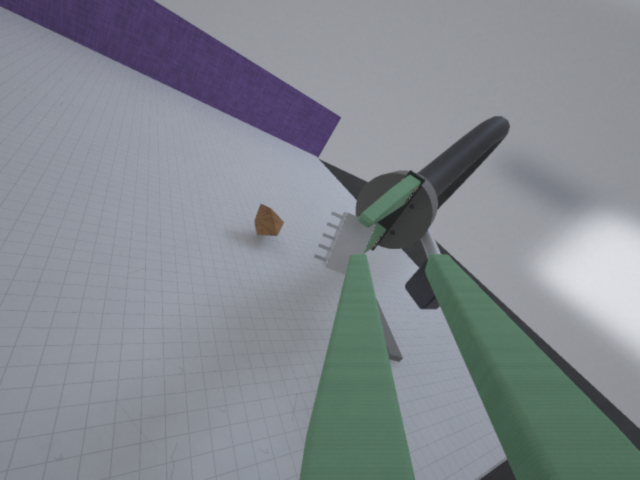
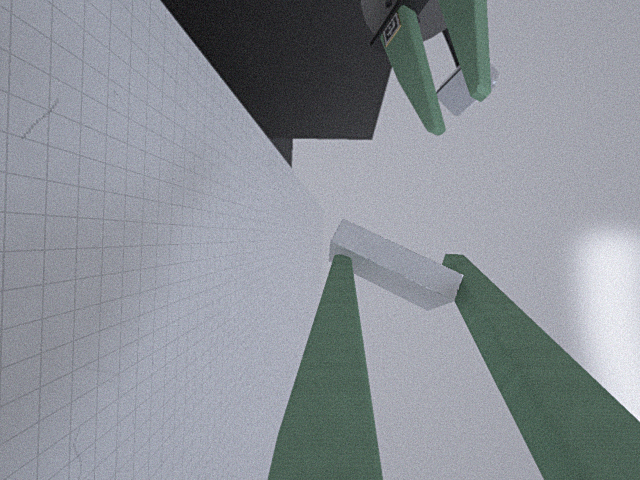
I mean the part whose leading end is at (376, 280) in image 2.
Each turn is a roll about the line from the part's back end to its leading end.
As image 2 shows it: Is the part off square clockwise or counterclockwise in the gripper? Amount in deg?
Clockwise, 28°

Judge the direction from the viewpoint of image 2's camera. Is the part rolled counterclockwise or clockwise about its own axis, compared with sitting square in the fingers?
Clockwise
